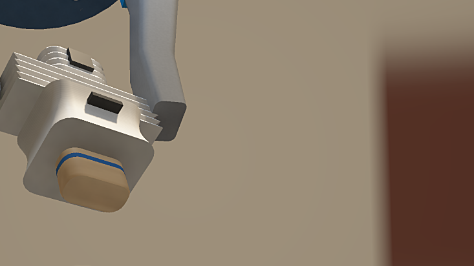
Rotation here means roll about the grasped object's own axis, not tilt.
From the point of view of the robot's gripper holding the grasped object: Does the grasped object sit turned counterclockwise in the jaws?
yes

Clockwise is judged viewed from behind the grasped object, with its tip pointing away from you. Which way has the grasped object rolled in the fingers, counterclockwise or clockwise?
counterclockwise

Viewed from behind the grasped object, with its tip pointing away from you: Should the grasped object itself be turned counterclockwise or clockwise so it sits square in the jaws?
clockwise

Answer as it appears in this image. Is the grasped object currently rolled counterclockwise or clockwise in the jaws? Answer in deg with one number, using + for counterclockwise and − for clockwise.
-16

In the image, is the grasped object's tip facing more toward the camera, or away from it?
toward
